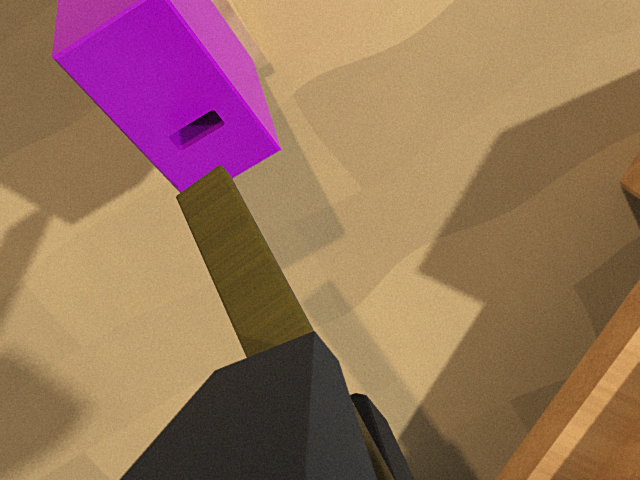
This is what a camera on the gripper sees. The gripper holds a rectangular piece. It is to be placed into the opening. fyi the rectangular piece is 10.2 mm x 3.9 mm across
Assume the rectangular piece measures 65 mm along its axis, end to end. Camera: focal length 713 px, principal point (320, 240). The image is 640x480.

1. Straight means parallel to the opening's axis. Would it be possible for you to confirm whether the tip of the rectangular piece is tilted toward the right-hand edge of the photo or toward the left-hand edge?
It is tilted toward the left-hand edge.

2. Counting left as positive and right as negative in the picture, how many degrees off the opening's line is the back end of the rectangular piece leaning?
-11.0°

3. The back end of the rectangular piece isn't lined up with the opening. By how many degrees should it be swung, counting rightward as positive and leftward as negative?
-11.0°

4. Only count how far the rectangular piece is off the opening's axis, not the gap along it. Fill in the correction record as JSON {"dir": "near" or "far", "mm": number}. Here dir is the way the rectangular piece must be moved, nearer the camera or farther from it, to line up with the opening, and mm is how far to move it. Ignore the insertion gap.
{"dir": "near", "mm": 4}

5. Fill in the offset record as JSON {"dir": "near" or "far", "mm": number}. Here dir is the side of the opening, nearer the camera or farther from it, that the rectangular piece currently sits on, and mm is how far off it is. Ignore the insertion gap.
{"dir": "far", "mm": 4}

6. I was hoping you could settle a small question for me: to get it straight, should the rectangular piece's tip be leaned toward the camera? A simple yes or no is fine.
No

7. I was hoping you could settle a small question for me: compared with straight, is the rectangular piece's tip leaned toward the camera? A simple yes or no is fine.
Yes
